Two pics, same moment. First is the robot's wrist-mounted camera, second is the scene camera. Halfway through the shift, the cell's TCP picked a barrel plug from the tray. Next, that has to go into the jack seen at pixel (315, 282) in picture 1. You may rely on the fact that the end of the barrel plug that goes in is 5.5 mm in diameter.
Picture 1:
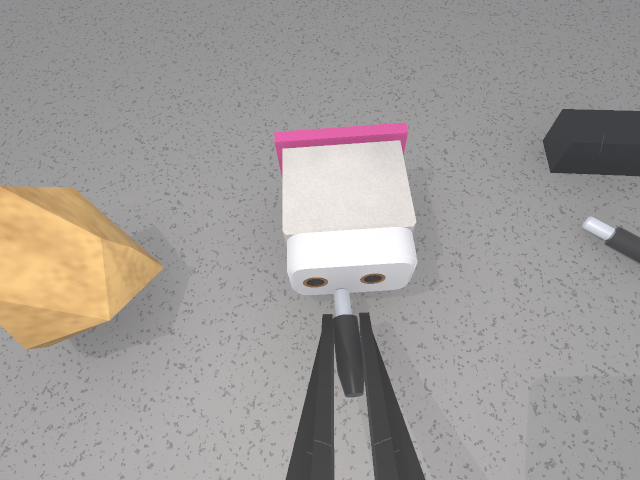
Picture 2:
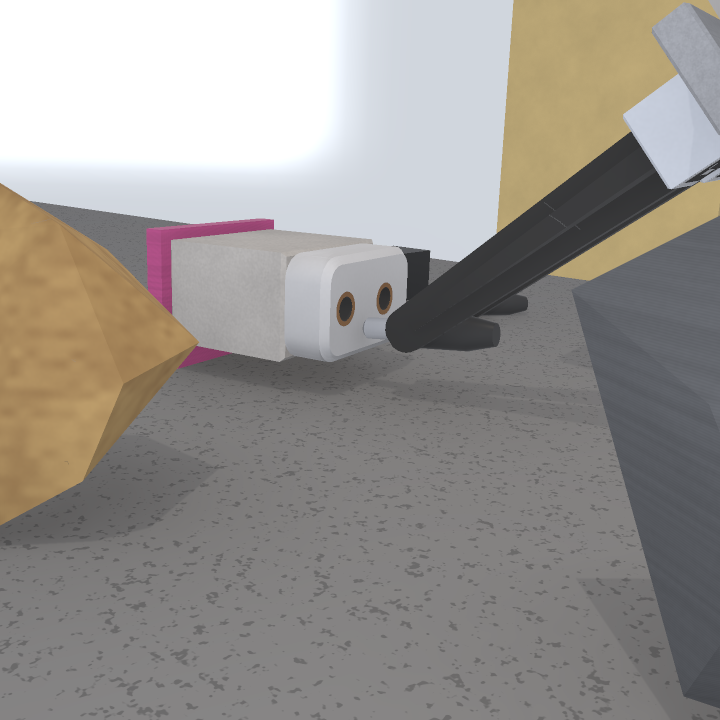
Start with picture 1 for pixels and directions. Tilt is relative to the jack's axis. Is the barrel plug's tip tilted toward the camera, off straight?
No.
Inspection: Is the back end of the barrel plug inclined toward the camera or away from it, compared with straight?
The back end is inclined 4.7° toward the camera.
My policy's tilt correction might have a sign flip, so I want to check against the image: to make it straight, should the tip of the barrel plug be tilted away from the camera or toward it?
The tip should be tilted toward the camera.
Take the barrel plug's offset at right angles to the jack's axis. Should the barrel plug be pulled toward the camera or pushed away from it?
pulled
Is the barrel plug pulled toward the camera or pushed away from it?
pushed
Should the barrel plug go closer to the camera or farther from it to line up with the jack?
Closer
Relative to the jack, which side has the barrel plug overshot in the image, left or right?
Right
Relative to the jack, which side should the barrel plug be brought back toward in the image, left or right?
Left
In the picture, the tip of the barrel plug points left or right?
left
